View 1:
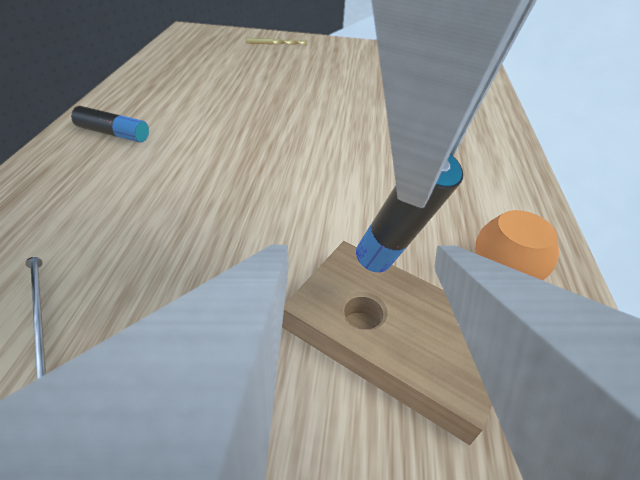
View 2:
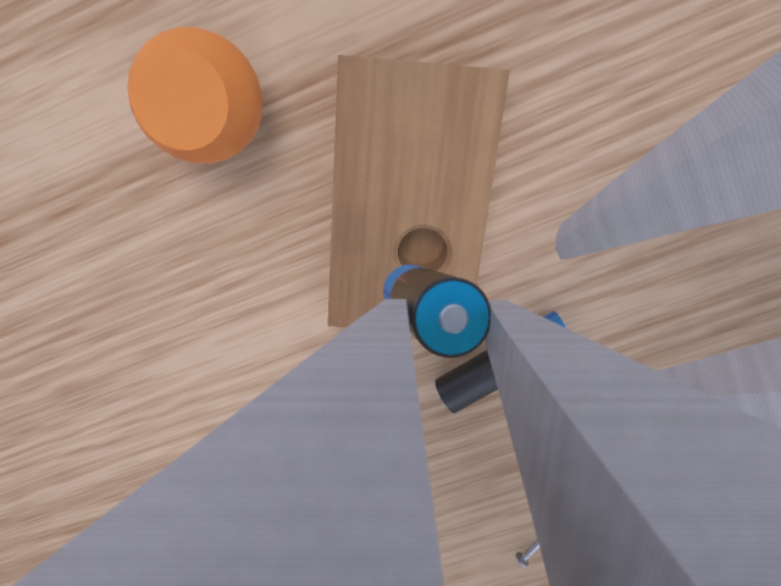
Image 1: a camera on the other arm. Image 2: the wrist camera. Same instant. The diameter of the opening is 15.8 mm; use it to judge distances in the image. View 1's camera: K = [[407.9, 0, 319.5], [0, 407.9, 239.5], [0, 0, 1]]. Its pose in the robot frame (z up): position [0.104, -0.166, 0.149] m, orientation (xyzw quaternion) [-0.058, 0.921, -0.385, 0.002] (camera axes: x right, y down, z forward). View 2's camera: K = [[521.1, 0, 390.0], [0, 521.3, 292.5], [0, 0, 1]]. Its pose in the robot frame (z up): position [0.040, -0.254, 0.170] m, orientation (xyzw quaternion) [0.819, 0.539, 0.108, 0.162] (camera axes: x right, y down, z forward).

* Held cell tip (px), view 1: (374, 255)
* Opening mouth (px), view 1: (364, 310)
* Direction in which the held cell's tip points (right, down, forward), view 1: [-0.23, 0.50, 0.83]
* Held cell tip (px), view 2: (409, 291)
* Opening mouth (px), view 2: (422, 253)
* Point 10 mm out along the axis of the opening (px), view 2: (424, 264)
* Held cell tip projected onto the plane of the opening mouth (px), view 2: (406, 259)
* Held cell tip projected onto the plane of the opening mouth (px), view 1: (365, 299)
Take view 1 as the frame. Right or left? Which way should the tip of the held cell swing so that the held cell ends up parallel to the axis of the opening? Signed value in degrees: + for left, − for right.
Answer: -14
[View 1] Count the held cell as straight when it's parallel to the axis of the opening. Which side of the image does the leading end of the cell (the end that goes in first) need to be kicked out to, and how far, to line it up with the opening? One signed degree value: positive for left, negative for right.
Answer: -14°
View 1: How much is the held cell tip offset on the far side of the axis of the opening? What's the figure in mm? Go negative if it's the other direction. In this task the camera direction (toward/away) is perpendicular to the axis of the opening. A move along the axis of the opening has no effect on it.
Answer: 5.5
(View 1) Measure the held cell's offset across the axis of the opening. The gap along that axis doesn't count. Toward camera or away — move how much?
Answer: 5.5 mm toward the camera.
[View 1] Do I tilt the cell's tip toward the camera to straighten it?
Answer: Yes.
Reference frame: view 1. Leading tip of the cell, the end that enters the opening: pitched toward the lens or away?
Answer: Away
